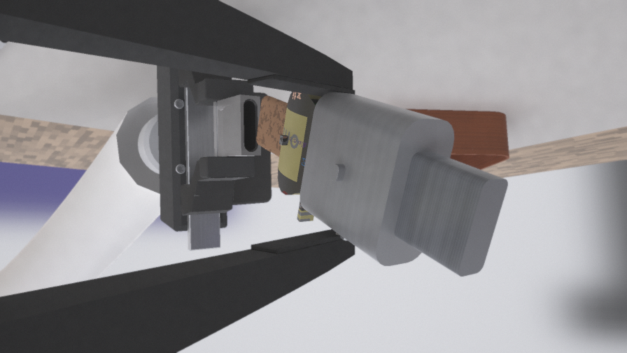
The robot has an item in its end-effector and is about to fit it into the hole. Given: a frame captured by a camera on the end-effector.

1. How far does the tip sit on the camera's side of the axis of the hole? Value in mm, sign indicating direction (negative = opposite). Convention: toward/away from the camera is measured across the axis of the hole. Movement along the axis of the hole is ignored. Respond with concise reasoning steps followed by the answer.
Tip at [263, 120], hole at [250, 125]
Gap along the axis ≈ 14.2 mm
Pushed straight in, it lands at [244, 123]
Its miss has a component of 5.6 px closer to the camera
Scale that way ≈ 2.25 px/mm
Offset = 5.6 / 2.25 = 2.5 mm
Answer: 2.5
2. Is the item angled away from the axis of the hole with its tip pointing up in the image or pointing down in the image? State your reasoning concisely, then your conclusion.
Tip at [263, 120]
50 mm back along its center line: [345, 161]
If it were straight, that would be at [356, 104]
The difference has a component of 53.7 px down in the image
At about 3.63 px/mm, that's 53.7 / 3.63 = 14.8 mm
Its back end leans asin(14.8 / 50) = 17° that way, so its tip points up in the image
Answer: Up
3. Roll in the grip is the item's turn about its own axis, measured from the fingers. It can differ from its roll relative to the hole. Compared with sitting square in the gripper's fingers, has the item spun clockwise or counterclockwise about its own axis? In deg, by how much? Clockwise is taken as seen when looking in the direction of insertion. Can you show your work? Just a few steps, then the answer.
Across its tip, its midline runs from [260, 143] to [266, 96]
Square in the fingers, that would run from [260, 143] to [266, 96]
So it's rolled about 0°
Answer: 0°
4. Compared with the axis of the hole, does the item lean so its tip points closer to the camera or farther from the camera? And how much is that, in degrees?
Farther, 6°
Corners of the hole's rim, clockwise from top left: [244, 100], [255, 101], [256, 150], [245, 150]
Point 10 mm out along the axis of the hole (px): [263, 123]
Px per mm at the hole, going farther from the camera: 2.2
